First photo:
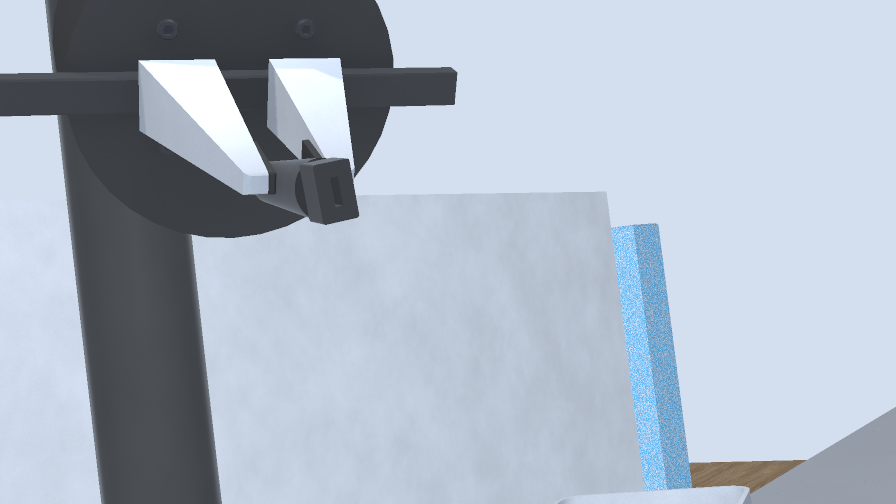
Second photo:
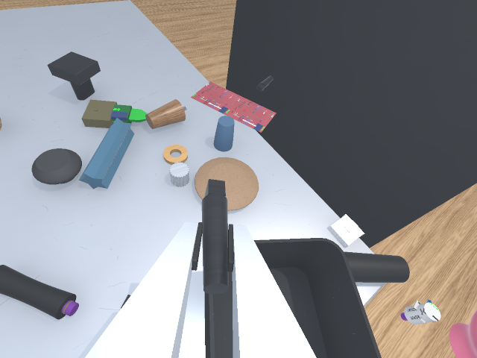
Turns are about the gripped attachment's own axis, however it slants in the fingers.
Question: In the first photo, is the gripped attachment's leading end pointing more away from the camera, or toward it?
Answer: Toward
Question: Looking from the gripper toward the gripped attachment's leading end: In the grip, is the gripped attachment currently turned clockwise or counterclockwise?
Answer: Clockwise
